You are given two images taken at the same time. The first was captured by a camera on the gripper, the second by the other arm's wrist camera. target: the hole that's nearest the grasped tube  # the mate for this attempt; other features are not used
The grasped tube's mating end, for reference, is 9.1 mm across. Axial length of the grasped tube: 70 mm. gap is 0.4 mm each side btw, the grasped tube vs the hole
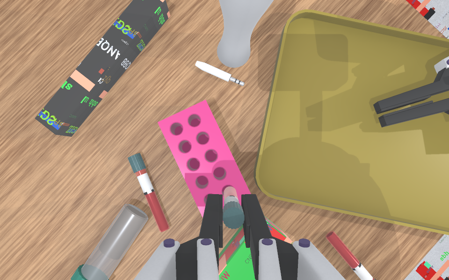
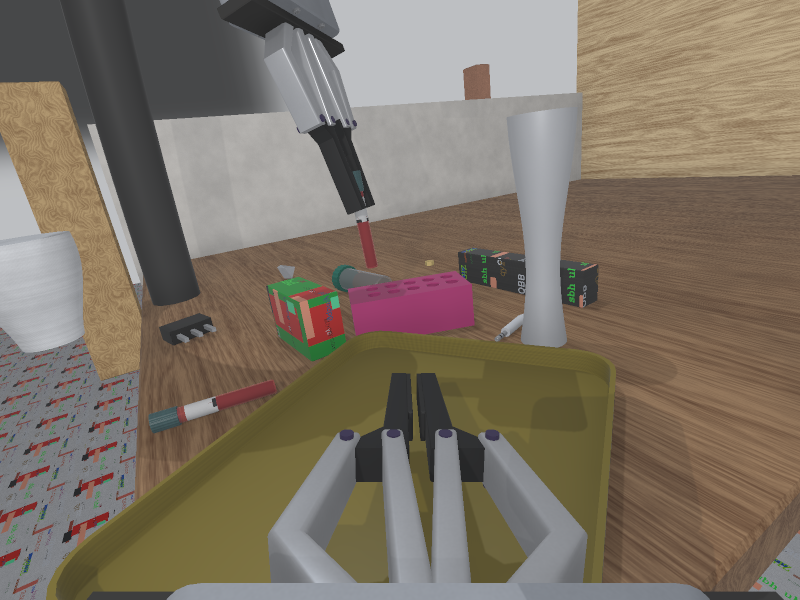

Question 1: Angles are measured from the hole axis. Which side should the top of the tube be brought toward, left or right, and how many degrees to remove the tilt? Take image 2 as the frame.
Right, 3°
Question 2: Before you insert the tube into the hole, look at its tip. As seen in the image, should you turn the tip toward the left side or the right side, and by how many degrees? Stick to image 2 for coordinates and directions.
The left side, 3 degrees
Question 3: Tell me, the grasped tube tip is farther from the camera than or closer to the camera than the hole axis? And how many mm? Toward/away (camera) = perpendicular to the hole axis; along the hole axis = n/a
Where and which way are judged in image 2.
closer, 0.9 mm
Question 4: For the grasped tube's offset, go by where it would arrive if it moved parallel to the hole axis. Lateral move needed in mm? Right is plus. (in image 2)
-1.6 mm
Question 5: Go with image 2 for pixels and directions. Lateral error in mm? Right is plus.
1.6 mm
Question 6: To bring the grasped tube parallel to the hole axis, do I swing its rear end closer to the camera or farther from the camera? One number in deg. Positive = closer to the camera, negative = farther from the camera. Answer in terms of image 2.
+3
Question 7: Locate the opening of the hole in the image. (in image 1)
[228, 191]
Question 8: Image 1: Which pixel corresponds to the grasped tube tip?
[229, 192]
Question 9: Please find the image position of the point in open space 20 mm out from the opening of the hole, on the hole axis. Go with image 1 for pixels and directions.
[229, 194]
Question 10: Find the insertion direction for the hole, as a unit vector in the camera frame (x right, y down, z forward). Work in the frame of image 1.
[-0.02, 0.06, 1.00]
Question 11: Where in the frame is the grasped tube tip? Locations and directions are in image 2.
[372, 267]
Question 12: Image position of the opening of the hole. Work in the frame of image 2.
[374, 294]
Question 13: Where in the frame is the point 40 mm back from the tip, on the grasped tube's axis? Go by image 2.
[361, 213]
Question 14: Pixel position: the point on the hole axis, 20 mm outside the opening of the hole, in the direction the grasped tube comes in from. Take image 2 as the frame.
[370, 269]
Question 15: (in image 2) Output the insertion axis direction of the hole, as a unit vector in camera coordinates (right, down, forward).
[0.12, 0.94, 0.33]
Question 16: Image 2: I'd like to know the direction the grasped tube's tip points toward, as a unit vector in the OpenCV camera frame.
[0.18, 0.94, 0.28]
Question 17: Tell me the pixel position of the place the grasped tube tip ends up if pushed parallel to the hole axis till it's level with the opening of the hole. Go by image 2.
[376, 294]
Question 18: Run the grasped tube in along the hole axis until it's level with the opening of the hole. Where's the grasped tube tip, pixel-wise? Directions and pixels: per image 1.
[228, 189]
